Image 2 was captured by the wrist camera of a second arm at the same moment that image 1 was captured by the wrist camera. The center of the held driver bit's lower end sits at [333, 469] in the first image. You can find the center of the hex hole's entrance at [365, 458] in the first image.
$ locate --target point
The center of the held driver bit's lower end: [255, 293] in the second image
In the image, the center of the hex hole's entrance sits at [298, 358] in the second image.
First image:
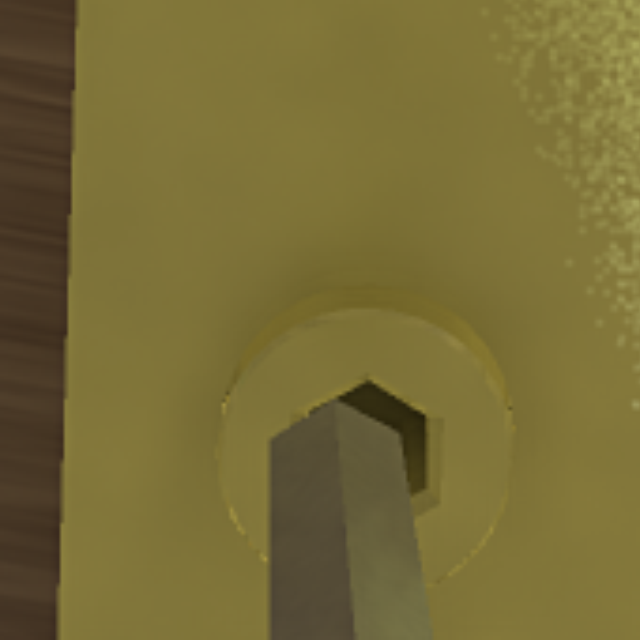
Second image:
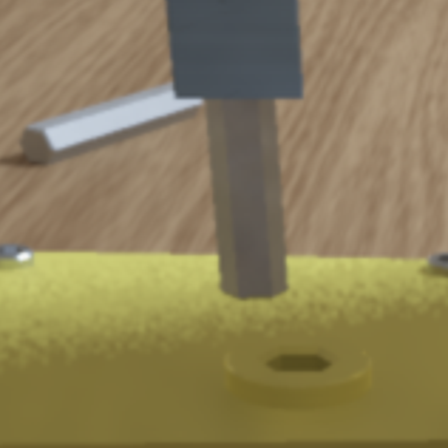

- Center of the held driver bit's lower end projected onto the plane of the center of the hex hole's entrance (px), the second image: [257, 363]
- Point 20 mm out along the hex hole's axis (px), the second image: [295, 221]

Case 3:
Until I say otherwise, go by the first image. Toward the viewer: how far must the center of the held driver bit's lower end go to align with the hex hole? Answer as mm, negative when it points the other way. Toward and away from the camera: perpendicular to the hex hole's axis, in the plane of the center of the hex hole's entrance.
-5.4

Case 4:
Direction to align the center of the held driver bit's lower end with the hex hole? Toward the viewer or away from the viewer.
Away

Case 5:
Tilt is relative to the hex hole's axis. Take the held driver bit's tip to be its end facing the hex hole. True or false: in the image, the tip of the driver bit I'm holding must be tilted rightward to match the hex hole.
True

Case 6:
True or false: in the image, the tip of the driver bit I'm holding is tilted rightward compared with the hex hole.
False

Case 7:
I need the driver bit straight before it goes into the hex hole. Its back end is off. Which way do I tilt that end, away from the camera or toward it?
Away from the camera.
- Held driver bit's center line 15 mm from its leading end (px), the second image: [246, 184]
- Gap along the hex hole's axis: 10.2 mm

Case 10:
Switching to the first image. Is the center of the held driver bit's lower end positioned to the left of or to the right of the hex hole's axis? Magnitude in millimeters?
1.9 mm left
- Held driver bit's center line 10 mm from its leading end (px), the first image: [342, 576]
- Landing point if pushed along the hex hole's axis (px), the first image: [342, 376]

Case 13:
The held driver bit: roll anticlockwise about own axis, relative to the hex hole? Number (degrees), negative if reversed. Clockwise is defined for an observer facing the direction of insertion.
2
